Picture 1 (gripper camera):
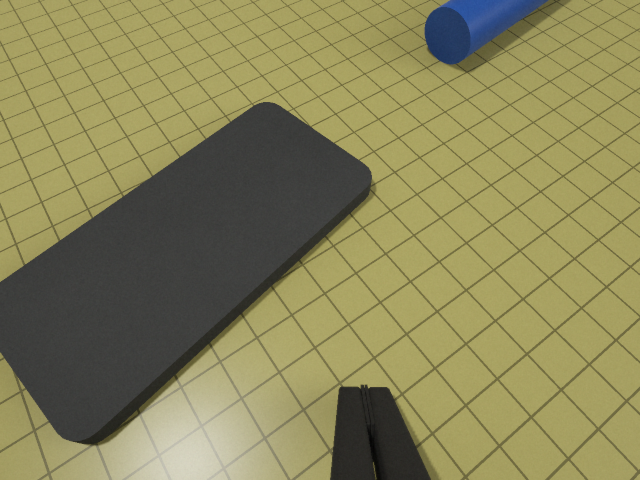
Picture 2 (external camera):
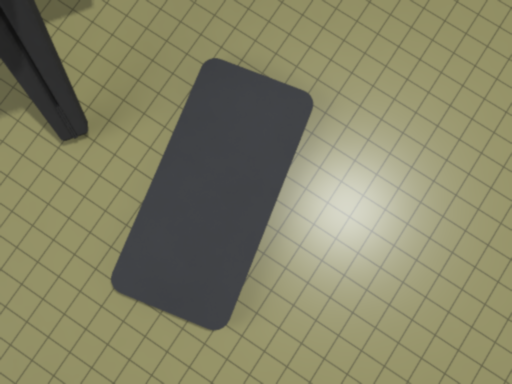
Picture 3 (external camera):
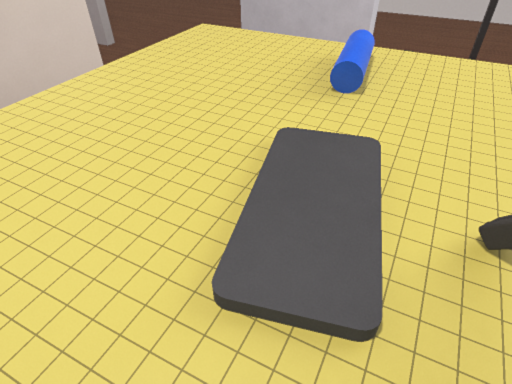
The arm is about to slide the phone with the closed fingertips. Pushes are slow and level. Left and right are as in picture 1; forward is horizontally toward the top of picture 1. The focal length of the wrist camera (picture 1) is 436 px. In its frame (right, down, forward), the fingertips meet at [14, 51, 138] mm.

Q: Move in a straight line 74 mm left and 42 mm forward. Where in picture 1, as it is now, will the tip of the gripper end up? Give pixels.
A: [156, 281]

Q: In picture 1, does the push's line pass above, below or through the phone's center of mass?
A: Below it

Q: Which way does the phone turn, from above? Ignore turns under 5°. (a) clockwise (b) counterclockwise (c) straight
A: a
